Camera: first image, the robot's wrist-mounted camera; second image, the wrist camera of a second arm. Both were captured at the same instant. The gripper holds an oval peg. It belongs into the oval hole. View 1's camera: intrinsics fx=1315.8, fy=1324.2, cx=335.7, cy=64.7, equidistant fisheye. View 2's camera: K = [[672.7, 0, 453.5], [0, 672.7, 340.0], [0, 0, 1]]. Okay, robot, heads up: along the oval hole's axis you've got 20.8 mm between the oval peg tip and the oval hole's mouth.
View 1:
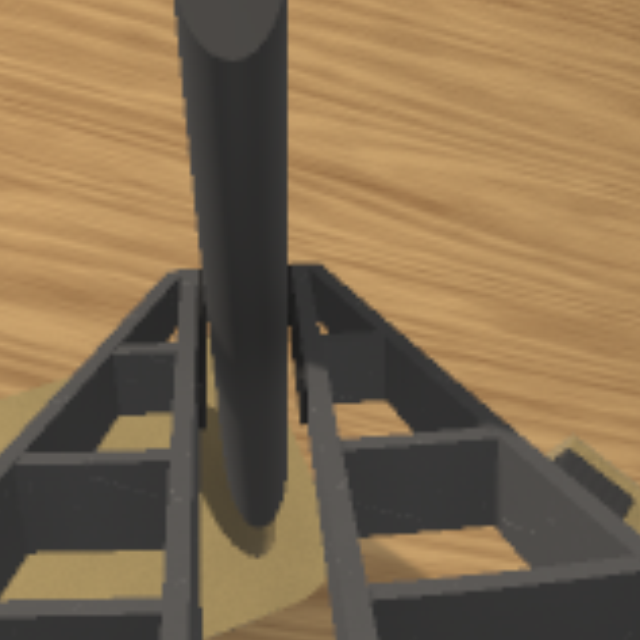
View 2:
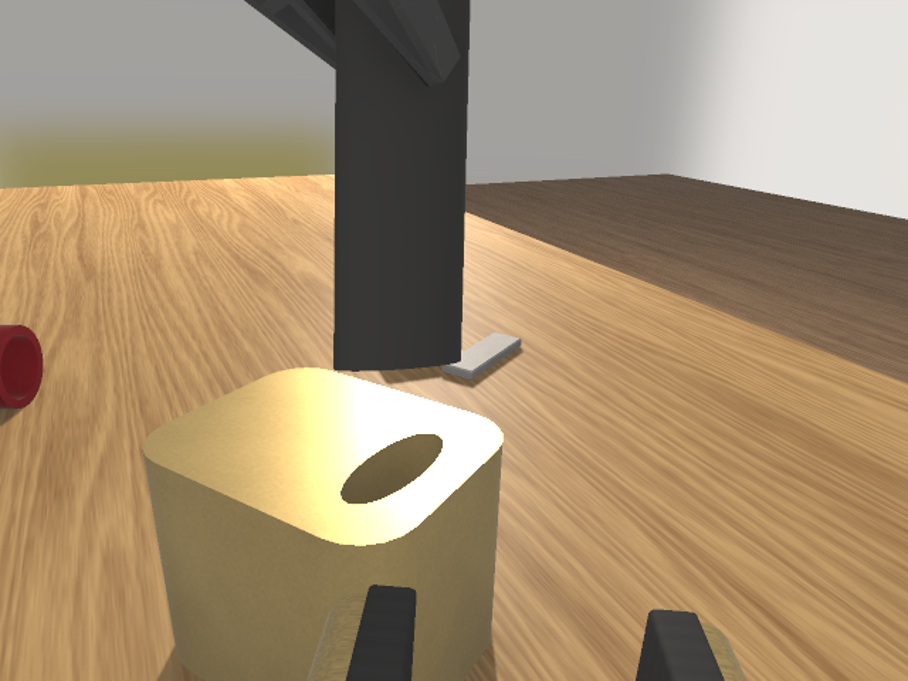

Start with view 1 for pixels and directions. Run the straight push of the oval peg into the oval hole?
No. Swing the oval peg's back end 13 deg right and 9 deg toward the bottom of the picture, pivoting on its tip. Turn it 20 deg counterclockwise, as seen from its back end. Move the oval peg 1.4 mm toward the bottom of the picture. Then guide it straight in.
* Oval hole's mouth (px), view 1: [231, 481]
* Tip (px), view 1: [255, 449]
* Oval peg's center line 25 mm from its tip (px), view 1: [251, 385]
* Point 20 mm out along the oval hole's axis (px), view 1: [254, 458]
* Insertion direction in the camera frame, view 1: [-0.25, 0.47, 0.84]
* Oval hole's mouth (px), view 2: [395, 465]
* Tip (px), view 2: [401, 364]
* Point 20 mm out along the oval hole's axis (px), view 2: [394, 370]
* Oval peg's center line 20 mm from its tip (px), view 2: [403, 253]
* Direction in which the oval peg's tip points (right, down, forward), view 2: [-0.02, 0.99, 0.10]
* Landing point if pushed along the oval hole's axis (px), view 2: [401, 463]
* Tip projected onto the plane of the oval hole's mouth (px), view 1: [231, 473]
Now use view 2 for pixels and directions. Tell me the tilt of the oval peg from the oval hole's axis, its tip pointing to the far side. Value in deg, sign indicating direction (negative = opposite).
-16
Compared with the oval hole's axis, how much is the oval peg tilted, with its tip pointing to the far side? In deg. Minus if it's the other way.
-16
